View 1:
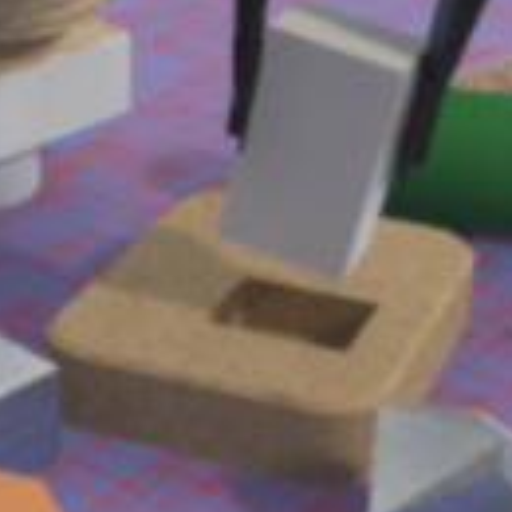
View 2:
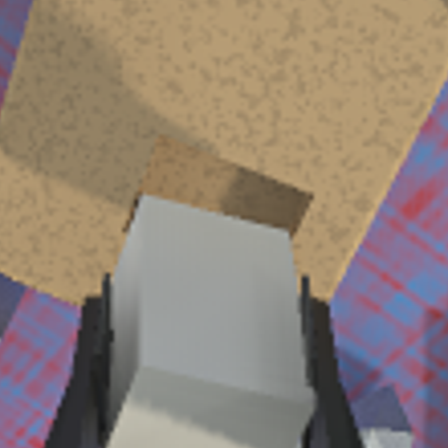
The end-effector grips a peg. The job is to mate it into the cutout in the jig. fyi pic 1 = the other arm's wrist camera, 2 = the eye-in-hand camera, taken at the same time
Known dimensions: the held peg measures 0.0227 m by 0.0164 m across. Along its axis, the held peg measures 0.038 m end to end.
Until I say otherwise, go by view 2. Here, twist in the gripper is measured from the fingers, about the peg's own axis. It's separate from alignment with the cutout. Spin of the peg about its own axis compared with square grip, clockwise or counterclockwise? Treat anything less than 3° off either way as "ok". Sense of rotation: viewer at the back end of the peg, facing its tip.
Clockwise
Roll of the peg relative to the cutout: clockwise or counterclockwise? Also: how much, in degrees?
1° counterclockwise
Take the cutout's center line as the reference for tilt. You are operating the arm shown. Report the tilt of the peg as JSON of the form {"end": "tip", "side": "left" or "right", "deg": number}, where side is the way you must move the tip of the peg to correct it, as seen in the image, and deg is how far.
{"end": "tip", "side": "right", "deg": 11}
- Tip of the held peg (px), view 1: (293, 240)
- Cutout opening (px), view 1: (292, 312)
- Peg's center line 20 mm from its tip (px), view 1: (323, 135)
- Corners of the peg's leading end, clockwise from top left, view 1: (249, 200), (369, 245), (341, 283), (216, 235)
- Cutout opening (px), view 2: (215, 213)
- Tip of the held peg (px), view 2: (198, 256)
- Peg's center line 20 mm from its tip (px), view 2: (203, 341)
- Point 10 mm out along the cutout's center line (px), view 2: (206, 246)
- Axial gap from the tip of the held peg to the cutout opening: 0.014 m
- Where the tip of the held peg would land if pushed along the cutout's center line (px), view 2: (212, 211)
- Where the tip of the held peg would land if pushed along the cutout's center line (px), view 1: (289, 311)
